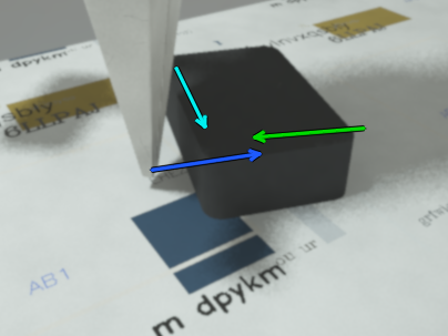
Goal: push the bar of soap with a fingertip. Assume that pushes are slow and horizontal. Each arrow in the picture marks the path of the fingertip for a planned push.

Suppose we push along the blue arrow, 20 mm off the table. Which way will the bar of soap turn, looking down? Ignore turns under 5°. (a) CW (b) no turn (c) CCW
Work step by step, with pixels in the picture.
The push goes from (152, 169) to (259, 153).
In the picture, it goes mostly right.
The center of mass is at (245, 119). Projected to the push's height, it's at (246, 106).
The push's line passes below the center of mass.
Pushing right, below the center of mass, turns it counterclockwise.
Answer: c
